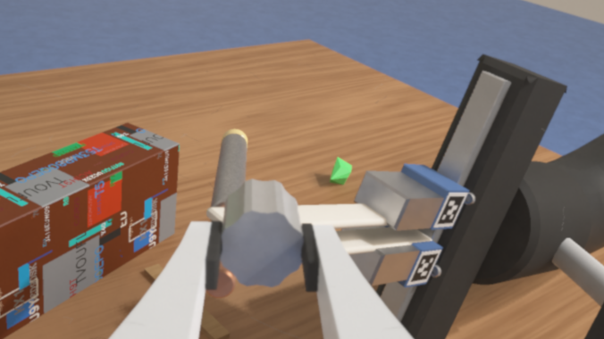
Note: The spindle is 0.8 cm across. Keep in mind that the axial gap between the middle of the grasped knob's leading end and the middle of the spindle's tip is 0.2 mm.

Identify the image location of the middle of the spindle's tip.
(219, 284)
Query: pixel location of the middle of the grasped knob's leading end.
(260, 213)
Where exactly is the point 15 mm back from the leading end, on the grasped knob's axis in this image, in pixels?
(261, 239)
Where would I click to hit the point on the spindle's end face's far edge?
(218, 297)
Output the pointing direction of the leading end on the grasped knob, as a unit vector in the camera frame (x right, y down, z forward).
[-0.04, -0.25, 0.97]
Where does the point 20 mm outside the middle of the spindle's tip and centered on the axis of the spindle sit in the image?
(214, 327)
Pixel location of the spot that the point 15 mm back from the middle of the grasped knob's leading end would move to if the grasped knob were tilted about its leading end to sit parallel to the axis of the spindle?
(261, 238)
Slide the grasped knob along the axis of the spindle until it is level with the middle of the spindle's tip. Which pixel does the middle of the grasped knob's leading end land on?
(260, 213)
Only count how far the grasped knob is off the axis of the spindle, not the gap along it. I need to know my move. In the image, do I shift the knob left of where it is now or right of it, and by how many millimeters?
Left of it, 9.3 mm
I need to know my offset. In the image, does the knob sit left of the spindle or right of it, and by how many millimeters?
Right of it, 9.3 mm
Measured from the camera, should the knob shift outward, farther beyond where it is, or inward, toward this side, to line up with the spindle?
Outward
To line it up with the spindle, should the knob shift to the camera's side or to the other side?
the other side
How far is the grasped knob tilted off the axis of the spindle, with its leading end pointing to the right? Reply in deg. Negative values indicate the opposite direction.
0
